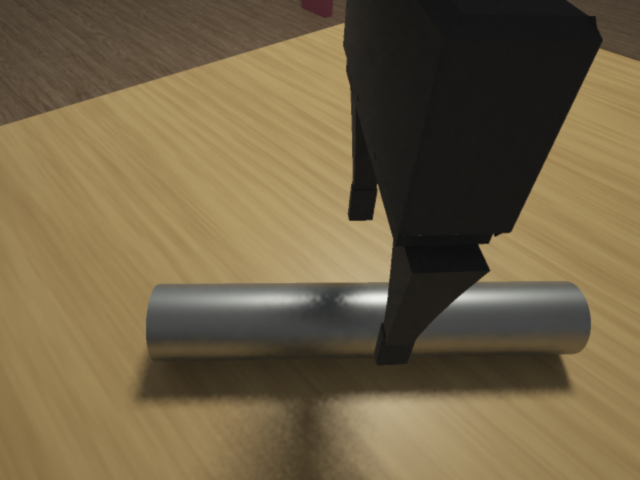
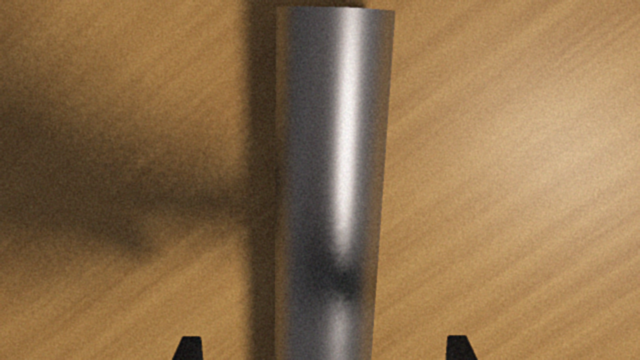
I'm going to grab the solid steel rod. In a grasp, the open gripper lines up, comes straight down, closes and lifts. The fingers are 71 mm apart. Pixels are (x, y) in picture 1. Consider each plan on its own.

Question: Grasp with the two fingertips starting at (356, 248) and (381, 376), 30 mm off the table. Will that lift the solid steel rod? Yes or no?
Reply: No

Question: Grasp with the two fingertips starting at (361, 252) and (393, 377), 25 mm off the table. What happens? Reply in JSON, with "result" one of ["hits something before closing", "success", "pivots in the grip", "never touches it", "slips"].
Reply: {"result": "slips"}

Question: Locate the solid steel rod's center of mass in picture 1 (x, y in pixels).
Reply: (368, 319)
